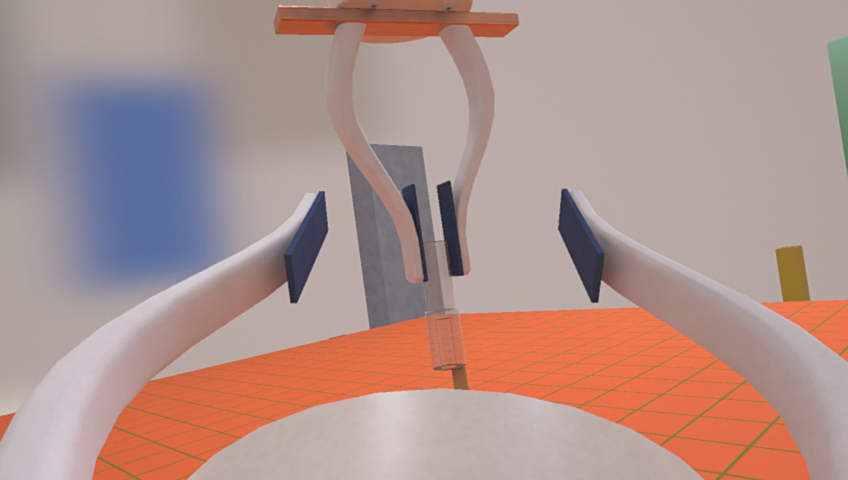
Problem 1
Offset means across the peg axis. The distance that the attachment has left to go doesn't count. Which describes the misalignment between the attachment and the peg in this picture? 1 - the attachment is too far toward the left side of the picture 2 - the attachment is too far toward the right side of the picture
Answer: 1

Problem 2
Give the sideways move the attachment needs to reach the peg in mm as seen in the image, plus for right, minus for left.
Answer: +4.0 mm

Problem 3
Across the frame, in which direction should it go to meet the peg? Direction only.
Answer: right
